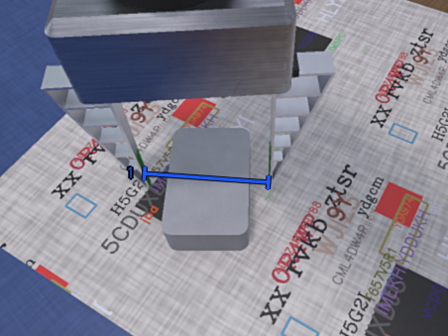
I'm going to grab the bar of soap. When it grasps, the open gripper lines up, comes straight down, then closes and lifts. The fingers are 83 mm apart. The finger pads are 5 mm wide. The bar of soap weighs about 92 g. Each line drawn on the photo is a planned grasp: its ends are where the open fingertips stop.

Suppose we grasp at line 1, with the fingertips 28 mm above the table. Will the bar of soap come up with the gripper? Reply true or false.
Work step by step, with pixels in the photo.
Open fingertips: (144, 173) and (268, 182)
Way in: clear.
Between the pads: nothing. They close 3 mm short of it.
Answer: false
